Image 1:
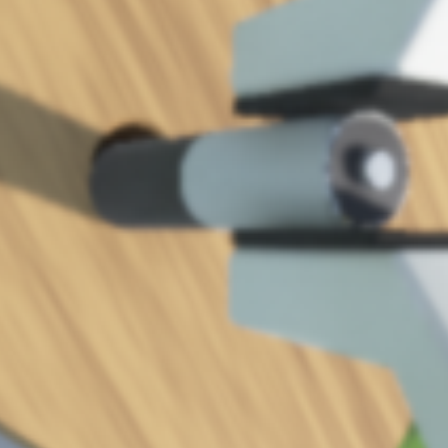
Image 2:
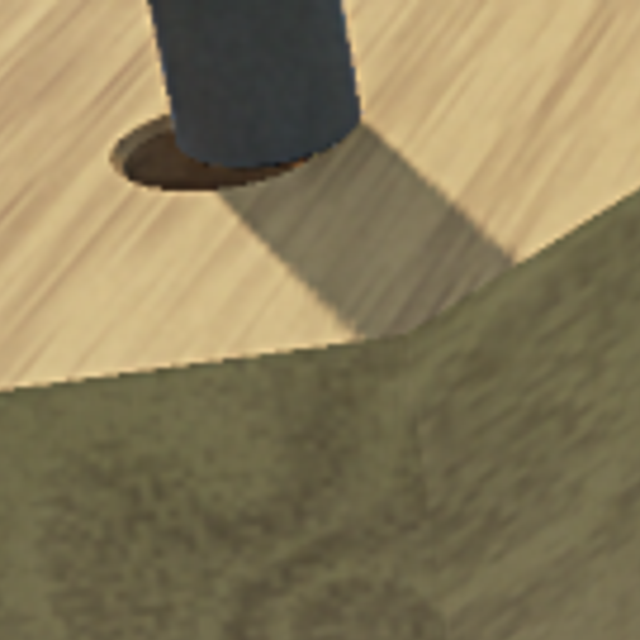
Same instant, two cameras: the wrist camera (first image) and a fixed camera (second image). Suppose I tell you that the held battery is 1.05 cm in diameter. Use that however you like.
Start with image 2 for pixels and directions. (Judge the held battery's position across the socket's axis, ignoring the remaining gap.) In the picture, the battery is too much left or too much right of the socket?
Too much right
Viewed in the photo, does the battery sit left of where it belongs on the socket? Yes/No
No
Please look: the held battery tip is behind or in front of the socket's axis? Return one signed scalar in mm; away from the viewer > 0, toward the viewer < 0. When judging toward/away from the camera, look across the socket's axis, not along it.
+0.1
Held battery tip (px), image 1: [125, 186]
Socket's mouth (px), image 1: [135, 167]
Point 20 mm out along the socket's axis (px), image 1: [228, 165]
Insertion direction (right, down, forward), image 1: [-0.59, -0.05, 0.80]
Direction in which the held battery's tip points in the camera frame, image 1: [-0.59, -0.01, 0.80]
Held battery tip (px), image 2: [270, 131]
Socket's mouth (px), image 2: [218, 145]
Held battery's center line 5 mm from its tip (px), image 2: [253, 45]
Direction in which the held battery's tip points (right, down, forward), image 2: [0.10, 0.77, 0.63]
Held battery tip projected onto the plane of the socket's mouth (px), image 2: [270, 137]
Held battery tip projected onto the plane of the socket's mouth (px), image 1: [124, 186]
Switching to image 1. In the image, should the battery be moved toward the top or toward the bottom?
Top
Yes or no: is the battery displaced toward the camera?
Yes
